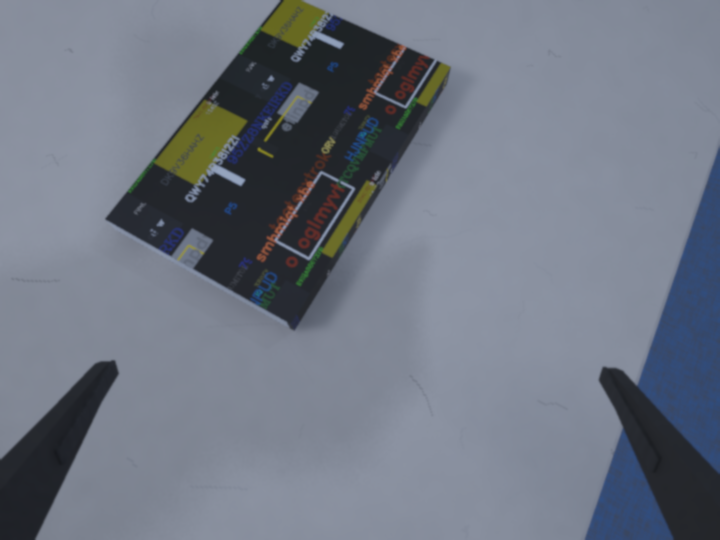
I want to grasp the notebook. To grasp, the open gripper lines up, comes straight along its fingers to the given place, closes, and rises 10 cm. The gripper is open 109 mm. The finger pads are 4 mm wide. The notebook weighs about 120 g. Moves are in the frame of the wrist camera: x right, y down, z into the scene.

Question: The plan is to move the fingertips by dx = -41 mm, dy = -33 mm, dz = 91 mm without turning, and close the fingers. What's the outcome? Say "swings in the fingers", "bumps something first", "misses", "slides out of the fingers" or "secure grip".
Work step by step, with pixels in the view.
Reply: Open fingertips: [122, 242] and [392, 246]
Their height above the table: 11 mm
Way in: clear.
The fingers overlap it by 4 mm from their tips.
They meet a corner or a slope.
That's too steep for friction to hold.
Answer: slides out of the fingers

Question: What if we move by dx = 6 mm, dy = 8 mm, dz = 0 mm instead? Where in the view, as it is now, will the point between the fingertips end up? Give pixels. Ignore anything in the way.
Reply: [386, 405]

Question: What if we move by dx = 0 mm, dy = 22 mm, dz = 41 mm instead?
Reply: [359, 415]

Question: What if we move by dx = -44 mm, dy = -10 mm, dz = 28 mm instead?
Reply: [203, 313]

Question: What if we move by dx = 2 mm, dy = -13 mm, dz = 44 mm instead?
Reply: [365, 300]

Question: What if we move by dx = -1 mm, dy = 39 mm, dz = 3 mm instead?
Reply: [356, 536]

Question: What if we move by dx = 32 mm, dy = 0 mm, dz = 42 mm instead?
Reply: [463, 343]

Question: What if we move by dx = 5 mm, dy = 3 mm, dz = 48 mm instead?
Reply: [376, 349]

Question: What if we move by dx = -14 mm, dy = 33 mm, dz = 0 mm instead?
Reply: [297, 517]
